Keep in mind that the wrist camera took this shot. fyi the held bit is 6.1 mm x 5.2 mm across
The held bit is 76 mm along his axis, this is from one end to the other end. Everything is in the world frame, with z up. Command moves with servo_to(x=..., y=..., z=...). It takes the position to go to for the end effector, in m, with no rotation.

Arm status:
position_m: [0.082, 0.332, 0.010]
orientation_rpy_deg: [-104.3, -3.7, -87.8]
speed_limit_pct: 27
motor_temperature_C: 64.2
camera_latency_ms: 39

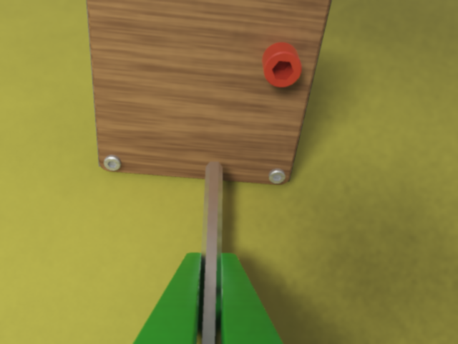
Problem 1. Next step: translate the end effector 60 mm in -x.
servo_to(x=0.022, y=0.332, z=0.010)
